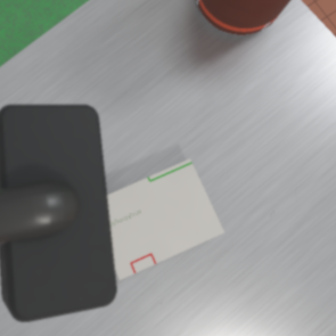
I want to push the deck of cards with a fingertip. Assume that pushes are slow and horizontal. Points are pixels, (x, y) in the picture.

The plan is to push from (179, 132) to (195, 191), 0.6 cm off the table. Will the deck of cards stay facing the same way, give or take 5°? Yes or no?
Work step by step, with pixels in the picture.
In the picture, it goes mostly down.
The center of mass is at (154, 218).
The push's line passes right of the center of mass.
Pushing down, right of the center of mass, turns it clockwise.
Answer: No
